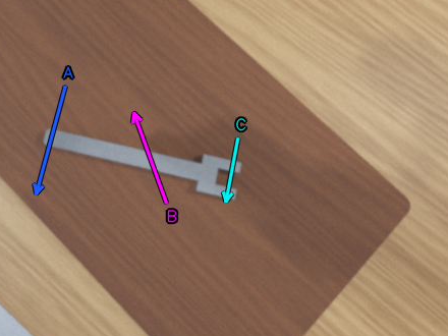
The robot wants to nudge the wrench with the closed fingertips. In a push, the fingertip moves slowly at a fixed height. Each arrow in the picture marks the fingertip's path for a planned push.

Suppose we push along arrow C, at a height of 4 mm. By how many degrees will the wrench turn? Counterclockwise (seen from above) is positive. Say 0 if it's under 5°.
-22
